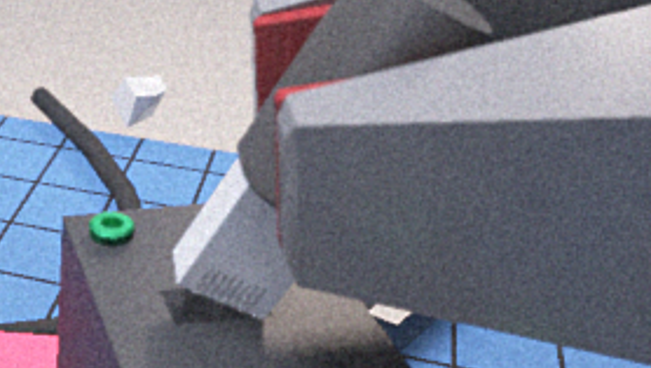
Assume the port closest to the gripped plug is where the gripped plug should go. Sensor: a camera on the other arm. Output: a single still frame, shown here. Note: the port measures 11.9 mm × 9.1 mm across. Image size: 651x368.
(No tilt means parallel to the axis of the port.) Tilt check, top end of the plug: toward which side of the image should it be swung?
Left

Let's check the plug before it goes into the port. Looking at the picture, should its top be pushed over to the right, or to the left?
Left

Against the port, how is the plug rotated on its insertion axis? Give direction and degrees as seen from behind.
Clockwise 13°

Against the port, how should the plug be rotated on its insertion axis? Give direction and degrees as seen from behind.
Anticlockwise 13°

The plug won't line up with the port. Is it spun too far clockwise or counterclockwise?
It's spun 13° too far clockwise.
